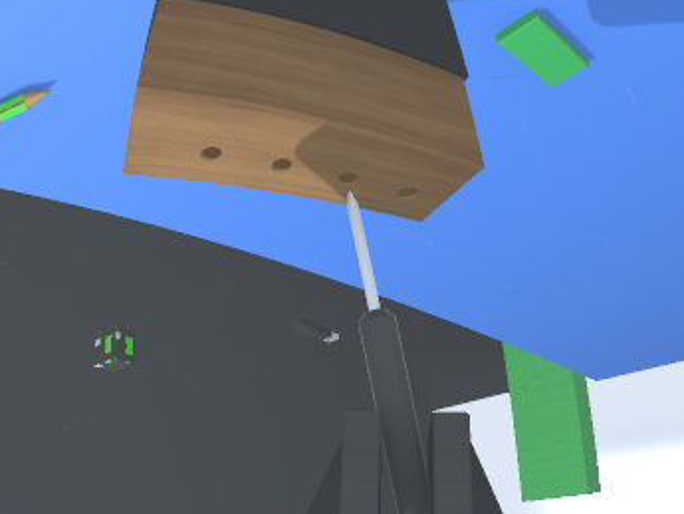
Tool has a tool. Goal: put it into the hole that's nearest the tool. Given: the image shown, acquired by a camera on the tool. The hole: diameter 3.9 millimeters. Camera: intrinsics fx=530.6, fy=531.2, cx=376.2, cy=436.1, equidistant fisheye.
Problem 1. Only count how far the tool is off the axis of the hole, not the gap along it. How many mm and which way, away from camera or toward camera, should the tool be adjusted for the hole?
2.1 mm toward the camera.
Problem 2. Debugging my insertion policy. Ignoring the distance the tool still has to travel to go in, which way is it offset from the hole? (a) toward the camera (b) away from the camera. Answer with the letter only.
b
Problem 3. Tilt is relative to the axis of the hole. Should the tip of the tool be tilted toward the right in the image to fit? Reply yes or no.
yes
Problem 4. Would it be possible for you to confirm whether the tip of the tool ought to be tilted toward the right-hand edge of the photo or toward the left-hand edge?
It ought to be tilted toward the right-hand edge.
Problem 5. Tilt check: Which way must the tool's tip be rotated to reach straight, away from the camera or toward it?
The tip must be rotated 15° away from the camera.
